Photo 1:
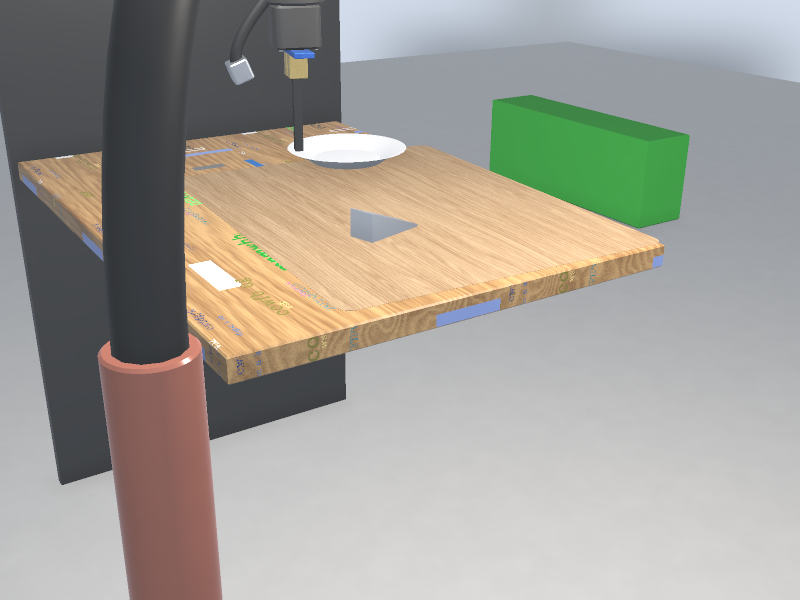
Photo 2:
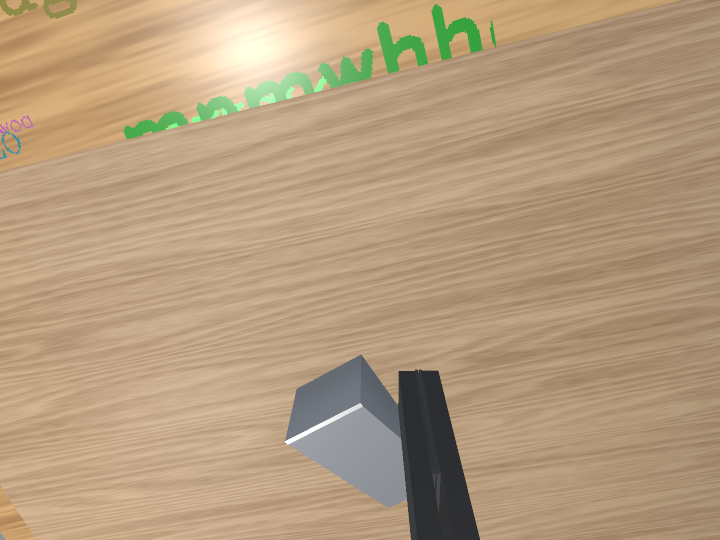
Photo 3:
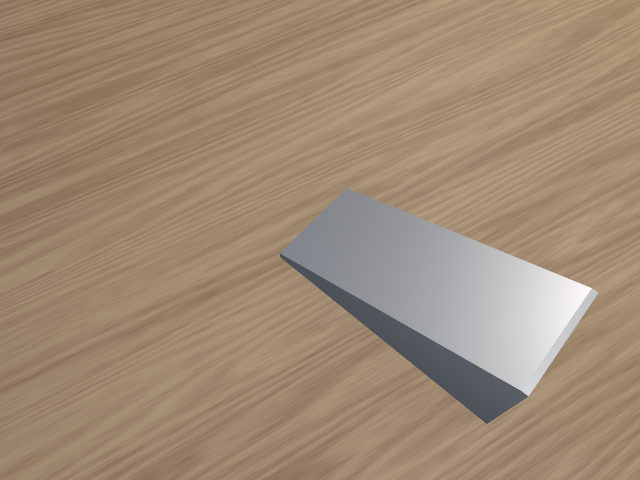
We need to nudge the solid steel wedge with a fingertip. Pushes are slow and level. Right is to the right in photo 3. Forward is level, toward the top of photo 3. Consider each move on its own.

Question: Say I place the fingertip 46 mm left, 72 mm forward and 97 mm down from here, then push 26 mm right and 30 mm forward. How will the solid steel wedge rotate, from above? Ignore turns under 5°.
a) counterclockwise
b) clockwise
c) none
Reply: b

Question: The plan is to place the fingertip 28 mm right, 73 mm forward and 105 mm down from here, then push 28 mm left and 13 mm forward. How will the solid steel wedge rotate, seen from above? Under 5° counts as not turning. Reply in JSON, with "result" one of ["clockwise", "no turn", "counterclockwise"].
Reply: {"result": "no turn"}

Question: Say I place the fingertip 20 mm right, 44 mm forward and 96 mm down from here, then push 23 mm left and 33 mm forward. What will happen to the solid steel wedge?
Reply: It slides along with almost no turn.

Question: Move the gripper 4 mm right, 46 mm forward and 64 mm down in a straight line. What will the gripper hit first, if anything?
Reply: Nothing

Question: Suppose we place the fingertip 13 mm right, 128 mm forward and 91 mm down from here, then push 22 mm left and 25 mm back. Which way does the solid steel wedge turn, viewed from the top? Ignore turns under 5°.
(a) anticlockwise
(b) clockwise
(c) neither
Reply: c

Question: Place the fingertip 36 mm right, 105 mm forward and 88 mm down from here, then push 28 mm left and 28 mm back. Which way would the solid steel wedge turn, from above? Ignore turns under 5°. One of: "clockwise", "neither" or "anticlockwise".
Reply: clockwise

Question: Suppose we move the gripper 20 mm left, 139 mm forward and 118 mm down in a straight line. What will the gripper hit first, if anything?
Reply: The solid steel wedge

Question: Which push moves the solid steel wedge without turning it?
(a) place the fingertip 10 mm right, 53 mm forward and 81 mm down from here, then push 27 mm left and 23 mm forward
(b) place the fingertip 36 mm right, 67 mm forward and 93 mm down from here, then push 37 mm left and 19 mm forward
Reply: (b)

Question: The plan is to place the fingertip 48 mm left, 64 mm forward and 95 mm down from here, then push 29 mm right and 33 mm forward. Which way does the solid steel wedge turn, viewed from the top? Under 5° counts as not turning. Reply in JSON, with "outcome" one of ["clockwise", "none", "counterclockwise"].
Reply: {"outcome": "clockwise"}

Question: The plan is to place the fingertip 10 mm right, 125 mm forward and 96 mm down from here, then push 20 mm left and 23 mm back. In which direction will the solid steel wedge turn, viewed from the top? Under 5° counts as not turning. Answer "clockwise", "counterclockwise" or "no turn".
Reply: no turn
